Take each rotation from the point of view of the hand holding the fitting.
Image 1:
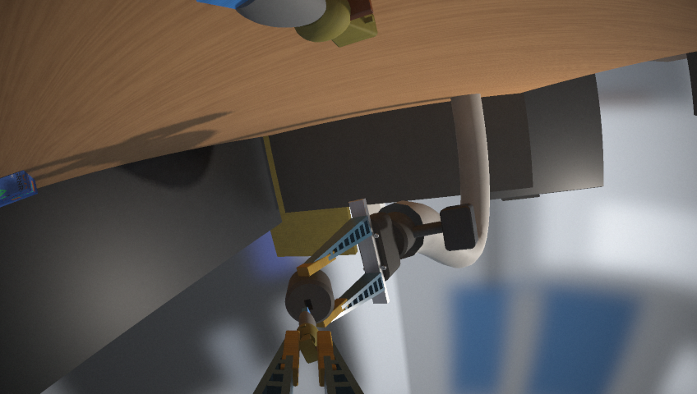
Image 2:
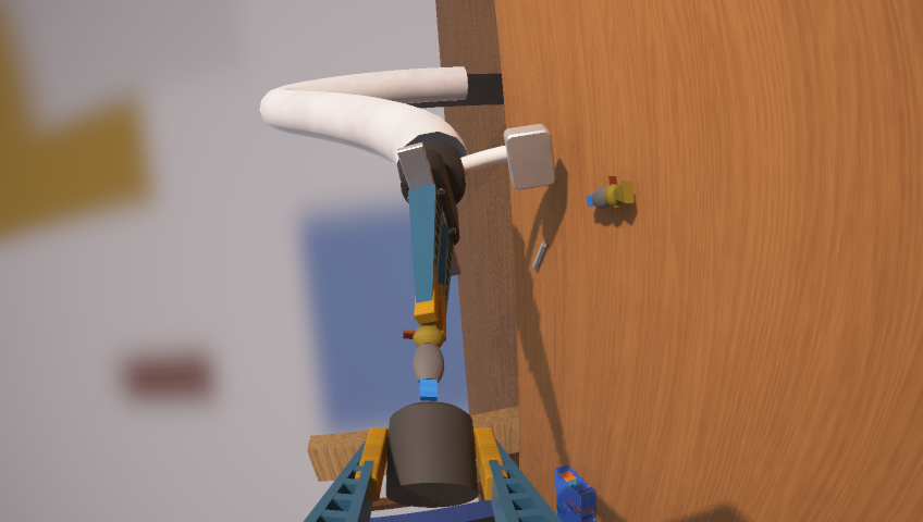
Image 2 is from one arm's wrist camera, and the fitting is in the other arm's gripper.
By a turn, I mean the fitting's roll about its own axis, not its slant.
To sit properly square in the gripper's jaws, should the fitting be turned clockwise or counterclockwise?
Clockwise
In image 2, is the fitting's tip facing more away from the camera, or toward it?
Toward
